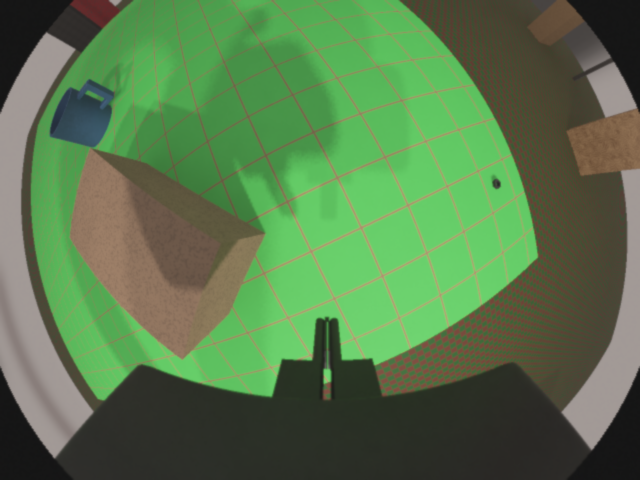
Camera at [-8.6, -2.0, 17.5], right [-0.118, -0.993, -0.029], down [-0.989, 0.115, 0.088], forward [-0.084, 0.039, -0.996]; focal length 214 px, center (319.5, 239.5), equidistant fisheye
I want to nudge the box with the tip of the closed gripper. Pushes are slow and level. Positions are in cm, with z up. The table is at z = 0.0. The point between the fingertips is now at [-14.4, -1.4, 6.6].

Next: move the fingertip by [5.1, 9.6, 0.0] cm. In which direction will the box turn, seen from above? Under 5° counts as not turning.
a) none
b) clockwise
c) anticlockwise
a

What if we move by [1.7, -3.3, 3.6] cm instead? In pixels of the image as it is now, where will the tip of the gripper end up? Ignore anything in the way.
[407, 318]

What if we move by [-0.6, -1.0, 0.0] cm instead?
[346, 332]

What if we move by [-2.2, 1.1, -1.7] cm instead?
[314, 343]

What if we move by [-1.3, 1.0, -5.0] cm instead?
[316, 311]

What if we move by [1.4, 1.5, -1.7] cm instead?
[300, 295]

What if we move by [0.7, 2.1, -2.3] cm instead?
[294, 302]

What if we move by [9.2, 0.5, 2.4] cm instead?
[289, 141]
